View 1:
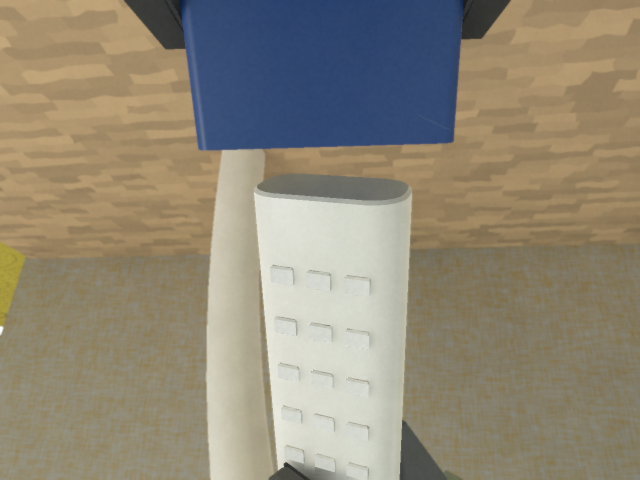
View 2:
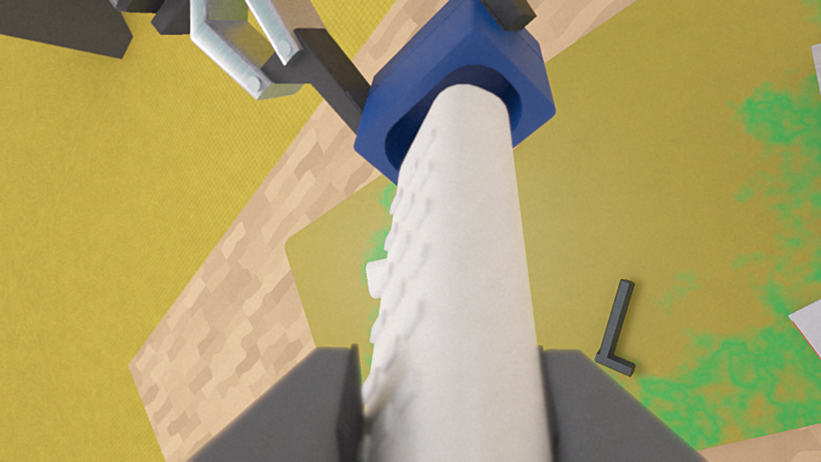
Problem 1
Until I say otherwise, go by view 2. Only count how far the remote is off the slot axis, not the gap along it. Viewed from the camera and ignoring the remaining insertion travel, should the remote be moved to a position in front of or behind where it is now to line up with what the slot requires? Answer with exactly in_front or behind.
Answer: behind
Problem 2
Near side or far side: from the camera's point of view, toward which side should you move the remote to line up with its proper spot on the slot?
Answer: Far side
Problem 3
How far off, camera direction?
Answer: 1.1 mm too close to the camera.
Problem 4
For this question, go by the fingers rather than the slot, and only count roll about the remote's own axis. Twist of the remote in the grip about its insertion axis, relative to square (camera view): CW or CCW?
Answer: CW
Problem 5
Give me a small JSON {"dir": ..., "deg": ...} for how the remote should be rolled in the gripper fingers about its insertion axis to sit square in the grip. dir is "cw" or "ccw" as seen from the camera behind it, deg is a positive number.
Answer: {"dir": "ccw", "deg": 25.7}
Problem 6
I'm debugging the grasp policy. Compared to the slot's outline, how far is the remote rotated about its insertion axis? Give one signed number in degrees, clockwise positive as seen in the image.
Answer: -20.1°
